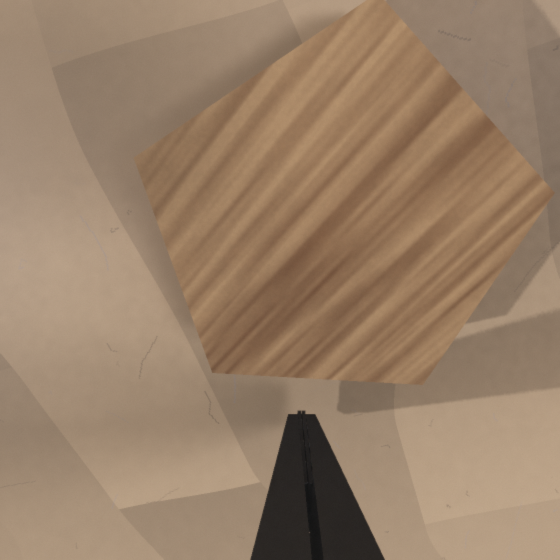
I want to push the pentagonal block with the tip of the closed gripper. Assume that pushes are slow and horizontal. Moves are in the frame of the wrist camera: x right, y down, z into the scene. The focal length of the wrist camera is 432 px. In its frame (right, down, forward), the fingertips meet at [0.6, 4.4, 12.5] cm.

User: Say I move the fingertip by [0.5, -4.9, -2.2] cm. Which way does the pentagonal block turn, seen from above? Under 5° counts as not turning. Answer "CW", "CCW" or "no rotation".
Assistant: no rotation
